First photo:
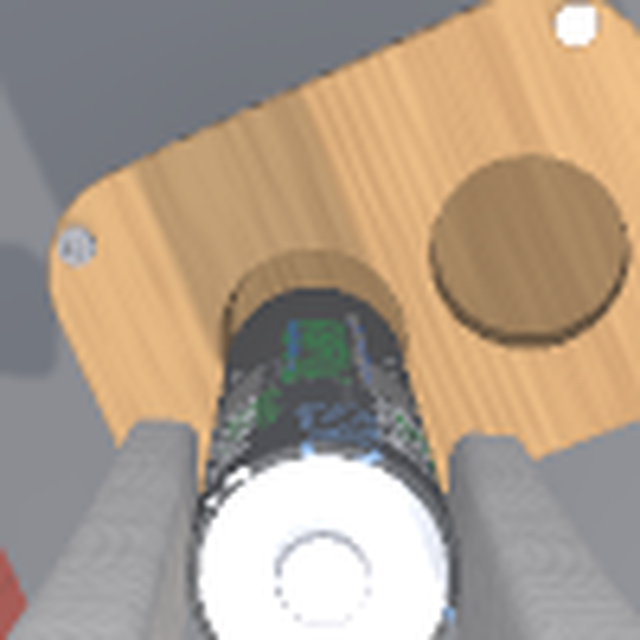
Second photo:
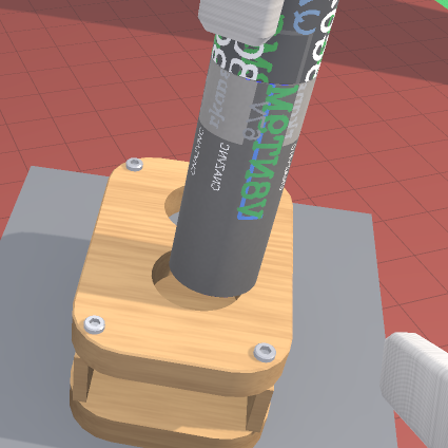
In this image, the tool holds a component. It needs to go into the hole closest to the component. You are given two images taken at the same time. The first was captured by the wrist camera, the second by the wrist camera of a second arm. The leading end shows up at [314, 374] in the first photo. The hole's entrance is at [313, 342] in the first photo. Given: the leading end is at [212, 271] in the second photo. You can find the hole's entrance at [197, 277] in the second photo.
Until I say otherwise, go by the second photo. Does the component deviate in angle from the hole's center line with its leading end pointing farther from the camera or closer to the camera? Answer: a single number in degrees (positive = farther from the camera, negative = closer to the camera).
-7

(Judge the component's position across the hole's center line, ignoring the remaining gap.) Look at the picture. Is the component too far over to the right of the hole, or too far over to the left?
right

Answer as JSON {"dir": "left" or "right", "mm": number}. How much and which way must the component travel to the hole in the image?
{"dir": "left", "mm": 2.7}

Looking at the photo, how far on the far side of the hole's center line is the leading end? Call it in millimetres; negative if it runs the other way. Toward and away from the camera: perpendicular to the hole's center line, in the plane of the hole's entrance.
-0.5

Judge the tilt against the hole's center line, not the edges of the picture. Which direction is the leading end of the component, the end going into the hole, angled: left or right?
left

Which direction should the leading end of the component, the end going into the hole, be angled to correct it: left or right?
right
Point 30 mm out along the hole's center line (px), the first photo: [270, 412]
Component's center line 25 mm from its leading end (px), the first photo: [317, 433]
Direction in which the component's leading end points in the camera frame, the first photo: [0.06, -0.21, 0.98]
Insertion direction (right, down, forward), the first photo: [0.19, -0.23, 0.96]
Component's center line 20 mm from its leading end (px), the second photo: [233, 187]
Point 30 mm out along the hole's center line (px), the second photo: [220, 159]
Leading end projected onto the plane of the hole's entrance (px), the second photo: [210, 281]
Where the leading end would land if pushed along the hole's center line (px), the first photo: [318, 368]

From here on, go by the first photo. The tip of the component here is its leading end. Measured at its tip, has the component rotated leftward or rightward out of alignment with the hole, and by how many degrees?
Leftward, 8°

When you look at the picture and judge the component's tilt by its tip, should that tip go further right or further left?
The tip should go further right.
